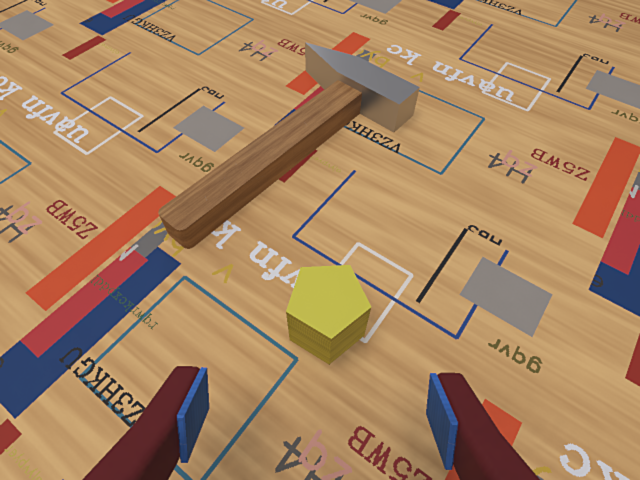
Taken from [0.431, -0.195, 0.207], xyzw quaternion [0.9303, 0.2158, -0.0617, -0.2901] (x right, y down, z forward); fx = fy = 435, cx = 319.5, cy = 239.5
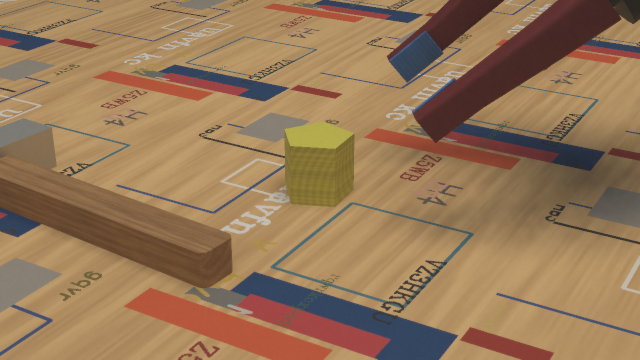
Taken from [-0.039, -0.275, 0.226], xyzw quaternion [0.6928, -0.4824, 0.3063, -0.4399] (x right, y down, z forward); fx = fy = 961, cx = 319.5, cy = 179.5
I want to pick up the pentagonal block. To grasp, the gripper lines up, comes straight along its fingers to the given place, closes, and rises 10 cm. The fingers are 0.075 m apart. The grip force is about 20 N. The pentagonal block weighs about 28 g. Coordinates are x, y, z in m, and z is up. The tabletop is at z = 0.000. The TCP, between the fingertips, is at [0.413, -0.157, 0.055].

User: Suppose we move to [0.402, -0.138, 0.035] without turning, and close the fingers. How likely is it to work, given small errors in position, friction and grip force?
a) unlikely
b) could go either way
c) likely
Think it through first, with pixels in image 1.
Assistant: Open fingertips: [221, 346] and [405, 351]
Their height above the table: 0.035 m
Way in: clear.
Between the pads: nothing. They close 0.005 m short of it.
Answer: a
